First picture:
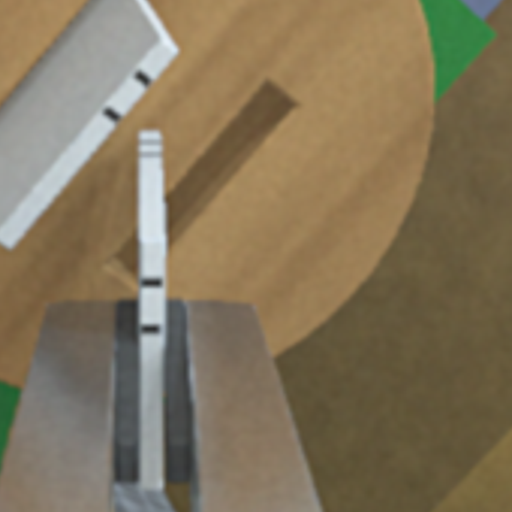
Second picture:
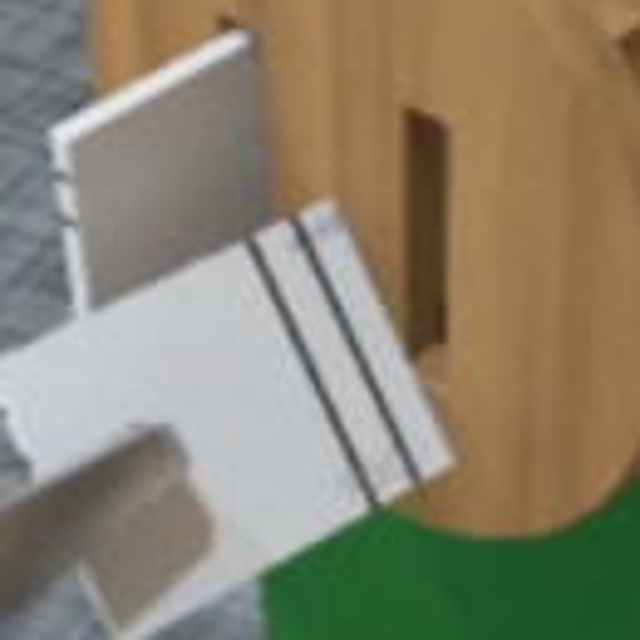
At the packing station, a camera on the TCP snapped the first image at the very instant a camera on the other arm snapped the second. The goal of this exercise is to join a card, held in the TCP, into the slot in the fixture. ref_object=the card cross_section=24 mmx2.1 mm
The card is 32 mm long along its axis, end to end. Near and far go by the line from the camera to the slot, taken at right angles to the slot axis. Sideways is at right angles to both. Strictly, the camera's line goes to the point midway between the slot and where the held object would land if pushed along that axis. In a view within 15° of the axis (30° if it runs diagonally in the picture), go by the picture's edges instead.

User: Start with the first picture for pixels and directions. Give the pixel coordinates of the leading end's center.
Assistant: [149, 239]
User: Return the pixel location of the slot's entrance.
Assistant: [201, 187]
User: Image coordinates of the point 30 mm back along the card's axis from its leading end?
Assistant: [151, 359]
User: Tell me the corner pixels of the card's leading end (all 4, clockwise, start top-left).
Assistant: [139, 131], [160, 131], [158, 342], [138, 342]
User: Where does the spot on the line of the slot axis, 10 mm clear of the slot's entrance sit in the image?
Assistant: [223, 226]
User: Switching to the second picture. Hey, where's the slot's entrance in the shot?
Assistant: [423, 255]
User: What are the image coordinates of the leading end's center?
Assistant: [389, 332]
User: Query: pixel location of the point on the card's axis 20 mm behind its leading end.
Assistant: [184, 439]
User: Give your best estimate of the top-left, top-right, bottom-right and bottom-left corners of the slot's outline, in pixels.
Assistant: [402, 107], [446, 128], [443, 391], [403, 368]
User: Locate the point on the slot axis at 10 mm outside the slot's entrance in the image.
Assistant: [338, 313]
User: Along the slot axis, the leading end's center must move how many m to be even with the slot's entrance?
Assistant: 0.0024 m
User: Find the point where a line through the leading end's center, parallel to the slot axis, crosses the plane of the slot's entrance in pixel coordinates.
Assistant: [408, 319]
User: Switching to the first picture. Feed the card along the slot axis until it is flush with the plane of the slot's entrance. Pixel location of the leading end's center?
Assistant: [145, 230]
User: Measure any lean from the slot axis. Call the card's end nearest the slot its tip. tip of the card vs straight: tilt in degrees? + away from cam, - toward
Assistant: +9°
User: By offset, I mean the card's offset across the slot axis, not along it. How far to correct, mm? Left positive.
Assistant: -7.5 mm
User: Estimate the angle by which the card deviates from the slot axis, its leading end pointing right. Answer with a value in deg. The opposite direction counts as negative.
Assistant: 7
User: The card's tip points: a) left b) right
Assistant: b
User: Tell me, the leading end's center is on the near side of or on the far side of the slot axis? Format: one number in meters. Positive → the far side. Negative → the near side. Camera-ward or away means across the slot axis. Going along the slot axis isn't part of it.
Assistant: 0.0016
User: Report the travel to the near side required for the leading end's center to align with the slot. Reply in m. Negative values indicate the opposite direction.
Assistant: 0.0016
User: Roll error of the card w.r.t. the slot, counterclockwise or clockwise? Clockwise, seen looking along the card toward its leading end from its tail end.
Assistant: counterclockwise
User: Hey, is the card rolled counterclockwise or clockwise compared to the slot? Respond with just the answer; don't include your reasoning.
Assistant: counterclockwise
